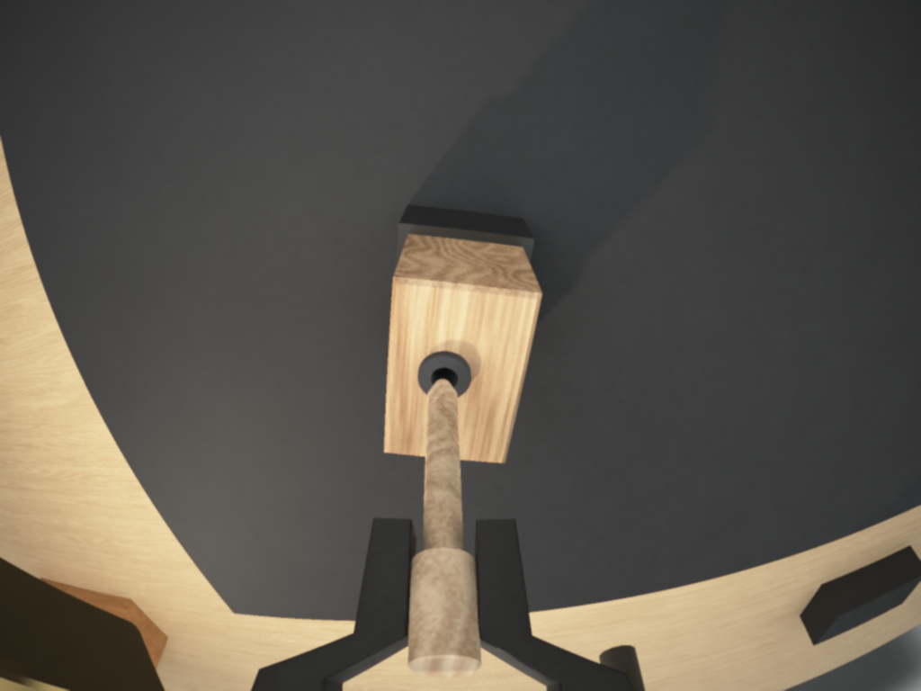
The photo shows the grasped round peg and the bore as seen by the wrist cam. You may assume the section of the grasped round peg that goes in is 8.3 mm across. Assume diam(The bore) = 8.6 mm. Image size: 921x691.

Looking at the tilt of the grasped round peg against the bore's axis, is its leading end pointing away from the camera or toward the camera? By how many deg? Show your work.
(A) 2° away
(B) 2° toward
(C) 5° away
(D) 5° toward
Leading end at [442, 385]
50 mm back along its center line: [443, 532]
If it were straight, that would be at [436, 519]
The difference has a component of 14.3 px away from the camera
At about 3.05 px/mm, that's 14.3 / 3.05 = 4.7 mm
Its tail end leans asin(4.7 / 50) = 5° that way, so its leading end points toward the camera
=> D
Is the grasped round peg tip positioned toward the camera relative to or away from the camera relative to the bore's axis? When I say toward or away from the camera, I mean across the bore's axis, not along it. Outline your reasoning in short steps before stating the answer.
Leading end at [442, 385], bore at [444, 379]
Gap along the axis ≈ 13.0 mm
Pushed straight in, it lands at [443, 362]
Its miss has a component of 17.1 px toward the camera
Scale that way ≈ 2.73 px/mm
Offset = 17.1 / 2.73 = 6.3 mm
=> Toward
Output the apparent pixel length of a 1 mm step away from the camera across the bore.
2.7
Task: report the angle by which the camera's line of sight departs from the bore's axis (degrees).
33
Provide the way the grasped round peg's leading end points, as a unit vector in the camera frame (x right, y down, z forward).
[-0.03, -0.56, 0.83]
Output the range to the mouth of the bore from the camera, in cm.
15.3 cm
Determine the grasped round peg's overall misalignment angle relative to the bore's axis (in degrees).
6
